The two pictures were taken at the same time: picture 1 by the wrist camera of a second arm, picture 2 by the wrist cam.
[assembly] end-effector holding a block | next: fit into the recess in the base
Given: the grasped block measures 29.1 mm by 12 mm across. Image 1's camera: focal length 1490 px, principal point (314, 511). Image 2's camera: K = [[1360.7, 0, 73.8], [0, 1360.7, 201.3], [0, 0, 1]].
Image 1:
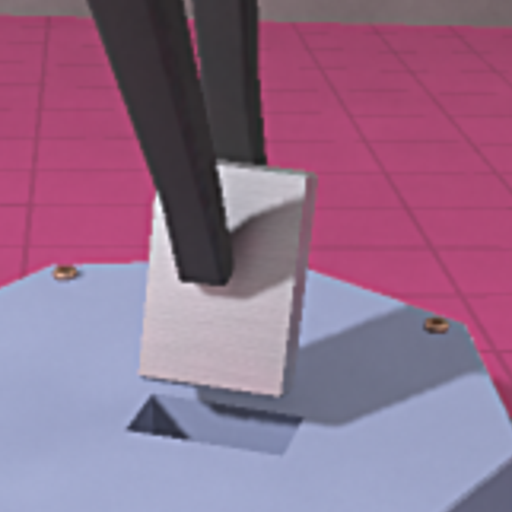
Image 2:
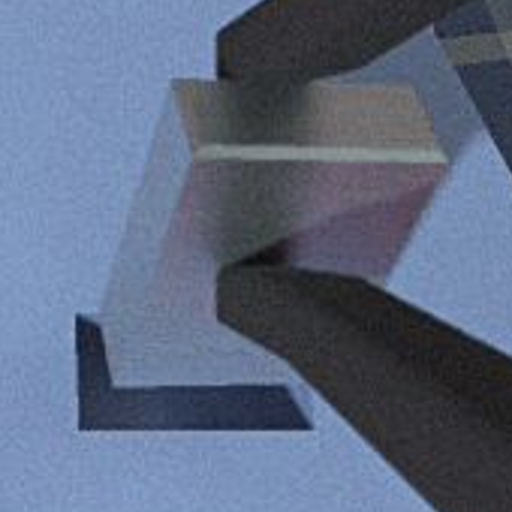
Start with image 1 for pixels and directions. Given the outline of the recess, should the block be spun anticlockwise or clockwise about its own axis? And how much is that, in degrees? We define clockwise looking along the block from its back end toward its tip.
Clockwise, 2 degrees
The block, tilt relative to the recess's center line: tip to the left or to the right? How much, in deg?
Left, 7 degrees
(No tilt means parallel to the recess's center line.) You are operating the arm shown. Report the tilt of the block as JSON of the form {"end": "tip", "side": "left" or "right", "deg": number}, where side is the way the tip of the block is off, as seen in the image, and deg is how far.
{"end": "tip", "side": "left", "deg": 7}
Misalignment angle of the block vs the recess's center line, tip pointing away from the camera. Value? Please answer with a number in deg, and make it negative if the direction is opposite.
-21
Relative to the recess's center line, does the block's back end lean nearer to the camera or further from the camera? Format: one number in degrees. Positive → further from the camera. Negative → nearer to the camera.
21
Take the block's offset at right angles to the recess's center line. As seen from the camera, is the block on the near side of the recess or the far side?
far
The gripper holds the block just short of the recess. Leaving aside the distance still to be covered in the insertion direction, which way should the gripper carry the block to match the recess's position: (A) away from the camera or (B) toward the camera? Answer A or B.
B
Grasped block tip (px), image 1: (216, 386)
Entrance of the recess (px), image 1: (215, 423)
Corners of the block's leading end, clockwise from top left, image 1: (144, 379), (159, 374), (287, 393), (276, 399)
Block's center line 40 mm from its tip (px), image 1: (237, 185)
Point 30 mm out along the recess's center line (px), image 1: (213, 289)
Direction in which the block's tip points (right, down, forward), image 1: [-0.12, 0.97, 0.22]
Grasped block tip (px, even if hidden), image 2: (210, 351)
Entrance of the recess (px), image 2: (194, 372)
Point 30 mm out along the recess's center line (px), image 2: (266, 314)
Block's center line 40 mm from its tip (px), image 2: (300, 141)
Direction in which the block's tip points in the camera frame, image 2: [-0.17, 0.66, 0.73]
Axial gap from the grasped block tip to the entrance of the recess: 8.0 mm
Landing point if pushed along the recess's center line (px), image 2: (193, 365)
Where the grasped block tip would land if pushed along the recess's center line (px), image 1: (216, 421)
